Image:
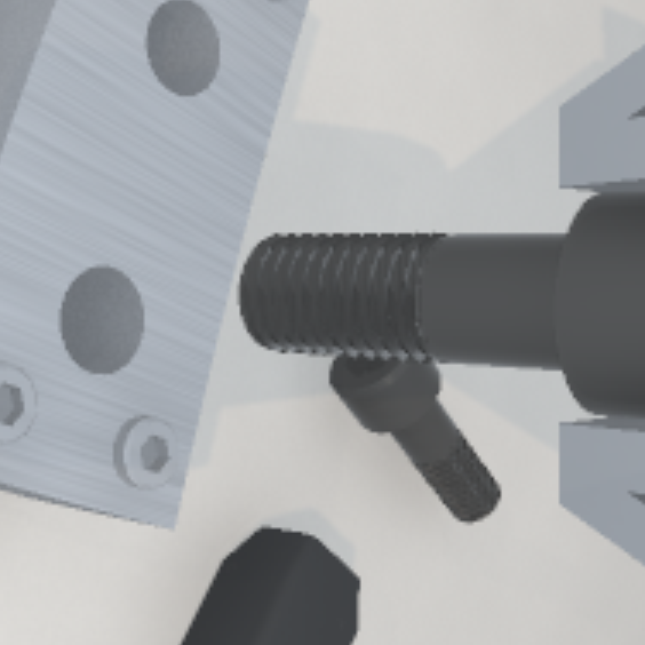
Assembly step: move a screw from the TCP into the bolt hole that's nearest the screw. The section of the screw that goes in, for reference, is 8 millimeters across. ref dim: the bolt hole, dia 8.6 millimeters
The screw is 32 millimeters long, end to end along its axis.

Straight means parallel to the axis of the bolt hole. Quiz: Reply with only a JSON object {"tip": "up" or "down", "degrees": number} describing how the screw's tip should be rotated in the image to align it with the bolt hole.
{"tip": "down", "degrees": 2}

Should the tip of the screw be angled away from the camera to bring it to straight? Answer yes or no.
yes

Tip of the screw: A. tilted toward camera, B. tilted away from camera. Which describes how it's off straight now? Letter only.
A

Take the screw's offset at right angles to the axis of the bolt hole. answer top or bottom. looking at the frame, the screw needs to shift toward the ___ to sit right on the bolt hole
bottom

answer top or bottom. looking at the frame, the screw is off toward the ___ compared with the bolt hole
top

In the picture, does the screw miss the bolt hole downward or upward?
It misses upward in the picture.
